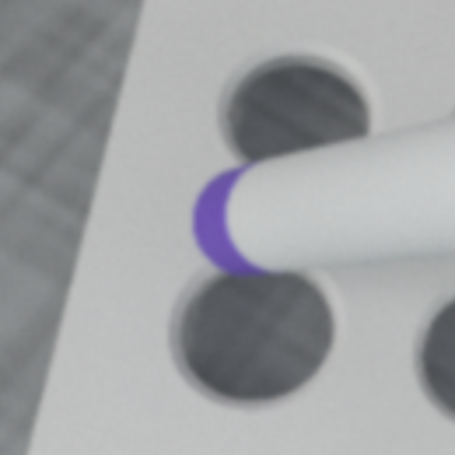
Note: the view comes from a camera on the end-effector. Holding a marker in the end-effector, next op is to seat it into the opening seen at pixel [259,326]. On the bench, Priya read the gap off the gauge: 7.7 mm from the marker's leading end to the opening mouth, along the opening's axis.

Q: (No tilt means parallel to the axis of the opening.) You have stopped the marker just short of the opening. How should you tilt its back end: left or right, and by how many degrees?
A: Left, 27.4°

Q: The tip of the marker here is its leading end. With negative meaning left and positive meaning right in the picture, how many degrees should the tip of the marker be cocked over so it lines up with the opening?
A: 27.4°

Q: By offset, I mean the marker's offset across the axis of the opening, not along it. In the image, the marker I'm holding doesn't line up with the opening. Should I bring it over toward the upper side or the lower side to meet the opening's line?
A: lower

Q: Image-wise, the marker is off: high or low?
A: High

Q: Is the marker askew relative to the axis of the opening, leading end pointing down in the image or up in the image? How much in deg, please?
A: up, 7.9 degrees

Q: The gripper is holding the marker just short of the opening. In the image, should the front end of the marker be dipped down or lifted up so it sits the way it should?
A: down

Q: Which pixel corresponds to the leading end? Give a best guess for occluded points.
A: (244, 221)

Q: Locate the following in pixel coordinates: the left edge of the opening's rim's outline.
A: (180, 320)

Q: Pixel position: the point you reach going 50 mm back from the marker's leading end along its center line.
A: (422, 191)

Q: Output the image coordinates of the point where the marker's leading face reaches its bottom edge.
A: (233, 268)

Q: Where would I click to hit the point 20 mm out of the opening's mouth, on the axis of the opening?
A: (256, 295)

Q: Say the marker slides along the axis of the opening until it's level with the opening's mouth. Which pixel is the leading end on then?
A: (245, 235)
